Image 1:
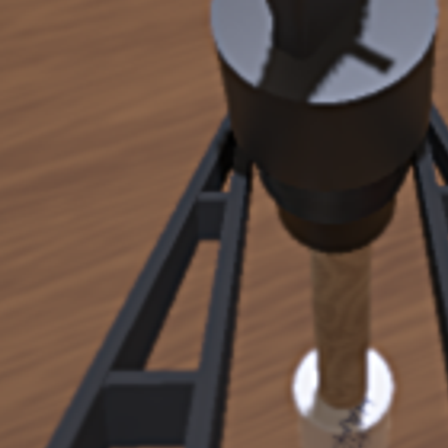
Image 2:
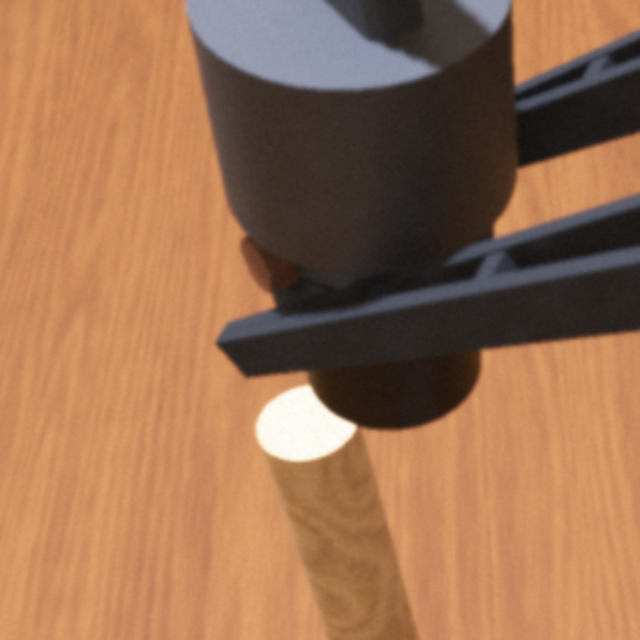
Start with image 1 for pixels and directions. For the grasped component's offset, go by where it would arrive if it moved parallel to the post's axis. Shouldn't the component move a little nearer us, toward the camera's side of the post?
No

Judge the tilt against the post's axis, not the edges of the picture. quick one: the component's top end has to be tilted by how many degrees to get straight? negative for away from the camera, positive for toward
-6°
